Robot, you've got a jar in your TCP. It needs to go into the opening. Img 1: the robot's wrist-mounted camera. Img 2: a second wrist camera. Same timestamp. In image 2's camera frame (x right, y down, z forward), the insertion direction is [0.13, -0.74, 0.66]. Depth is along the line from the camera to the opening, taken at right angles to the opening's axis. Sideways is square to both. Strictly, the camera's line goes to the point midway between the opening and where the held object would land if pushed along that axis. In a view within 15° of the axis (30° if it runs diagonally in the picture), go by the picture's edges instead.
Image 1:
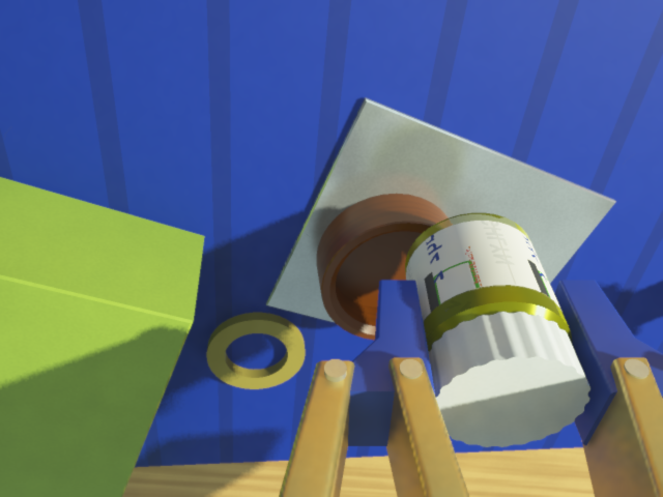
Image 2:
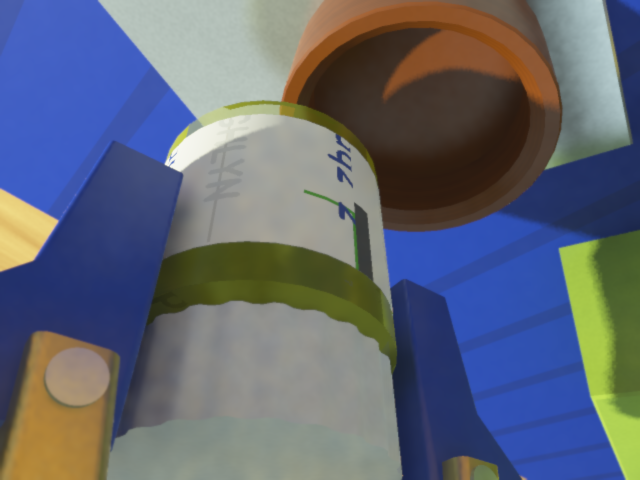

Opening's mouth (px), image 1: (397, 286)
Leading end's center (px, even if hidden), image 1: (466, 258)
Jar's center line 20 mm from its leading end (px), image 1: (481, 310)
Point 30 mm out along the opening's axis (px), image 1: (420, 356)
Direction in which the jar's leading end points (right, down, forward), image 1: [0.00, -0.64, 0.77]
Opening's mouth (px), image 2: (413, 140)
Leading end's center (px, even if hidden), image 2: (272, 182)
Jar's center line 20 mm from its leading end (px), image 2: (265, 275)
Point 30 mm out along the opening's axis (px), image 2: (409, 276)
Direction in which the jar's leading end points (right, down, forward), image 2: [-0.01, -0.74, 0.67]
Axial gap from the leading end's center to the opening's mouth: 10.0 mm
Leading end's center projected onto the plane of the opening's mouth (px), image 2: (283, 146)
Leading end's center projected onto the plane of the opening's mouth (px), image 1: (455, 238)
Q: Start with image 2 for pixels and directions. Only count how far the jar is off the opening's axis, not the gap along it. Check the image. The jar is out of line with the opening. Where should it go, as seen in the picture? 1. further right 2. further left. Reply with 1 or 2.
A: 1
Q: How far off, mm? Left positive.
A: 22.7 mm
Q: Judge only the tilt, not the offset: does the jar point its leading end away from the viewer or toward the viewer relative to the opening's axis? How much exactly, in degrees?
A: Away, 1°
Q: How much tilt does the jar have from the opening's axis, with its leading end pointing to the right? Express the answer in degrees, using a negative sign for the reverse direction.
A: -8
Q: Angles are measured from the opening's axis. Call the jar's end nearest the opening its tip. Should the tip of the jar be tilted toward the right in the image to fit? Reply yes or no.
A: yes
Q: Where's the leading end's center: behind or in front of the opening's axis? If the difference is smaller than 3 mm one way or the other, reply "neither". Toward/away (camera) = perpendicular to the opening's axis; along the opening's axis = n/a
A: Behind
